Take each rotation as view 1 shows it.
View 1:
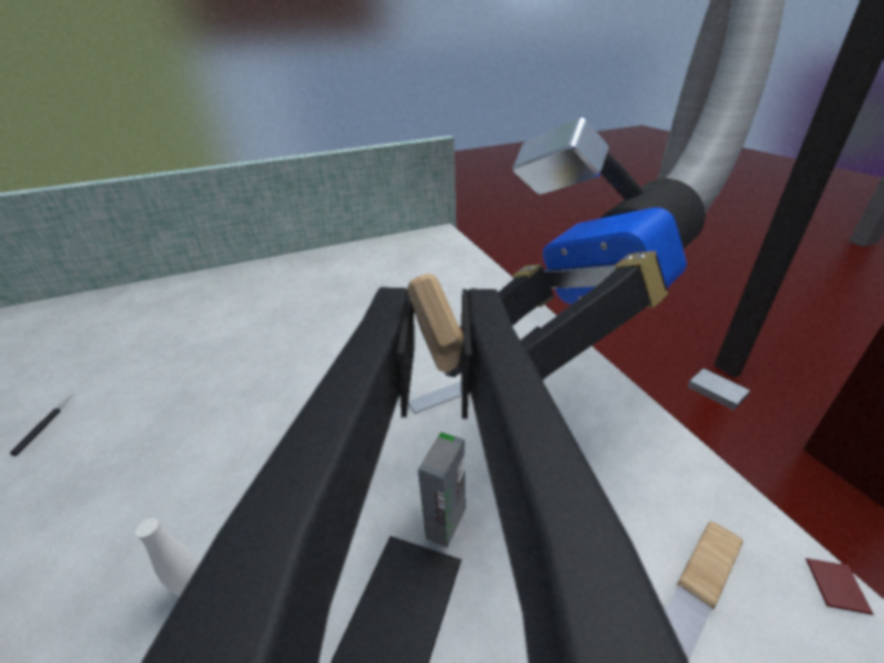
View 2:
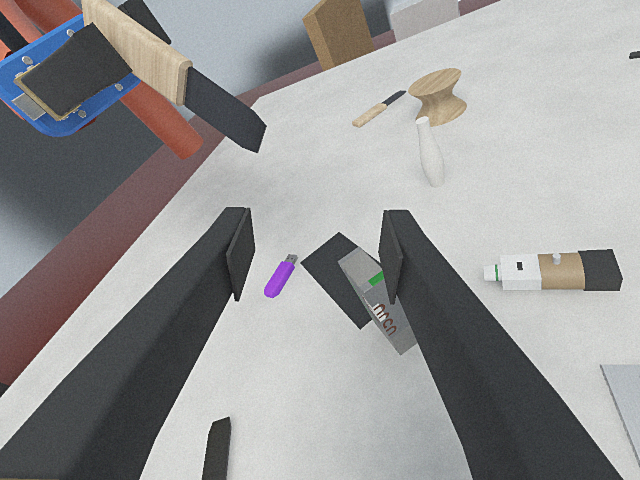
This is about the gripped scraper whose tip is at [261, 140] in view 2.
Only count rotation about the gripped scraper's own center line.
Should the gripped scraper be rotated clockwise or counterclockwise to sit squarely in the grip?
Clockwise
